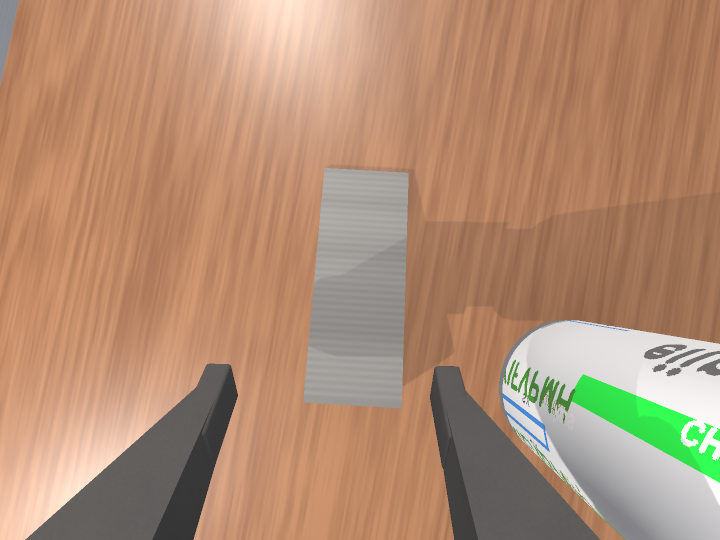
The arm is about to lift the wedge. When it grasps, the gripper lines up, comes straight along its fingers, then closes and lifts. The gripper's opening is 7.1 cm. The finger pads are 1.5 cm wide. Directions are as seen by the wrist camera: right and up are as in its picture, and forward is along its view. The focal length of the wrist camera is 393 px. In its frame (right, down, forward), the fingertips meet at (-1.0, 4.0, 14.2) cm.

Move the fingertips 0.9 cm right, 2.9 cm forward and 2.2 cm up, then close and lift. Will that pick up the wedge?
Yes

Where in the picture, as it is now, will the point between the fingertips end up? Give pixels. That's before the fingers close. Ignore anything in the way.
(357, 311)

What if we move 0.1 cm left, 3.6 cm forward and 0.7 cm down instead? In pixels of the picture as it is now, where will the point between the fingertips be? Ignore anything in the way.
(337, 374)
